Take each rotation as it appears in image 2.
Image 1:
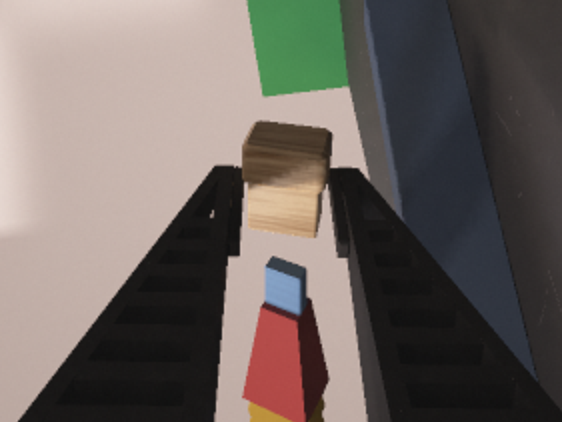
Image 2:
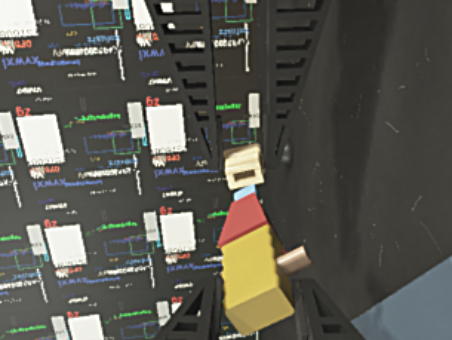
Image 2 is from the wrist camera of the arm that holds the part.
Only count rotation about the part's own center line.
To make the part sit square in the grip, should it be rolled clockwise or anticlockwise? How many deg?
30.0° clockwise
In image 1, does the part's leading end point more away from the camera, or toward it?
toward
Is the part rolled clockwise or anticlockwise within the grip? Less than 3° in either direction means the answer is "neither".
anticlockwise
